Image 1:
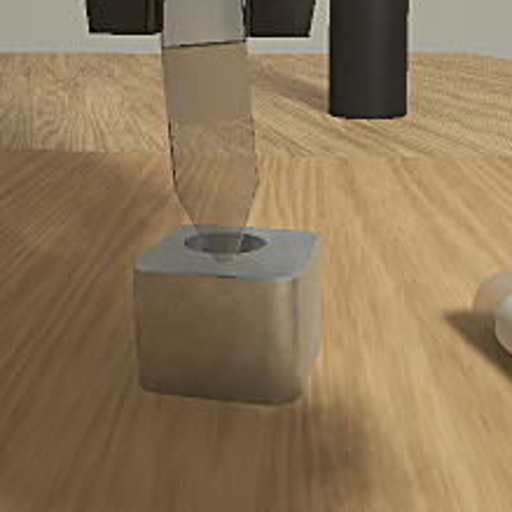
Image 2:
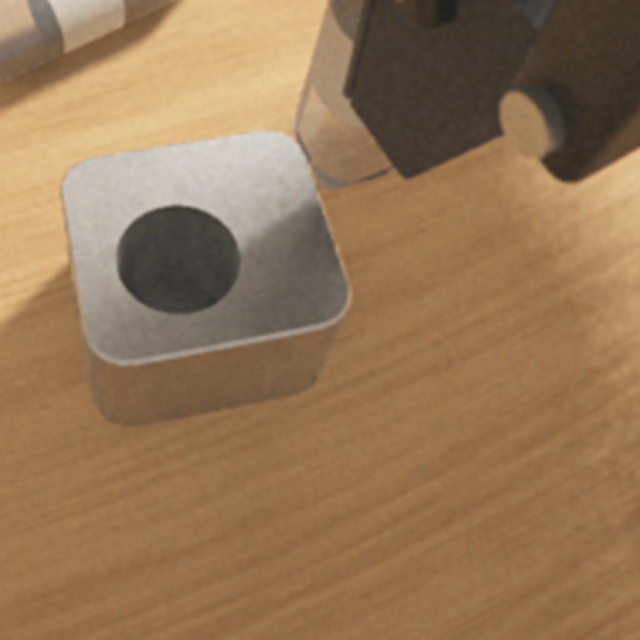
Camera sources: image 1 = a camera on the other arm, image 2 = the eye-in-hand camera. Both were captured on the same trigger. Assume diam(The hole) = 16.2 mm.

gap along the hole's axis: 3.3 mm
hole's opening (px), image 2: (178,258)
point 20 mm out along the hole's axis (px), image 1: (224,143)
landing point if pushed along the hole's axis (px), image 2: (327,191)

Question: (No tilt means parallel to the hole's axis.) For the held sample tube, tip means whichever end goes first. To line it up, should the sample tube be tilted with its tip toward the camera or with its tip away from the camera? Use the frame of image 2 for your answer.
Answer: Tilt it 5° with its tip toward the camera.

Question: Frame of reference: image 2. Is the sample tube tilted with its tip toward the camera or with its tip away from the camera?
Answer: It's tilted 5° with its tip away from the camera.

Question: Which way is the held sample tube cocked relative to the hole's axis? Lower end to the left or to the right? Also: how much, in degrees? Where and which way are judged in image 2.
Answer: left, 3°

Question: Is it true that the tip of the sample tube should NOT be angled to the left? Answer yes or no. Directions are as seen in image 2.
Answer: yes

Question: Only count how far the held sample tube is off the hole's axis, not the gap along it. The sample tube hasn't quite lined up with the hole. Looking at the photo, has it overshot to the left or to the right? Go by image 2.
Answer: It has overshot to the right.

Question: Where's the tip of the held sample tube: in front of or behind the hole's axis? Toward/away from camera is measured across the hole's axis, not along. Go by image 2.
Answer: behind

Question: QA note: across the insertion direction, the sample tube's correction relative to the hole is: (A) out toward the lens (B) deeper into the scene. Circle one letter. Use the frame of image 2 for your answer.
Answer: A
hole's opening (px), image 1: (224,242)
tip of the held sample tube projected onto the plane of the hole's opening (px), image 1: (225,277)
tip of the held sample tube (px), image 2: (331,178)
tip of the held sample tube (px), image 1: (224,259)
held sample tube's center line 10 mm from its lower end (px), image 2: (347,141)

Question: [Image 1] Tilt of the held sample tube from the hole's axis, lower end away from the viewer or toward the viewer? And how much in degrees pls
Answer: toward, 1°
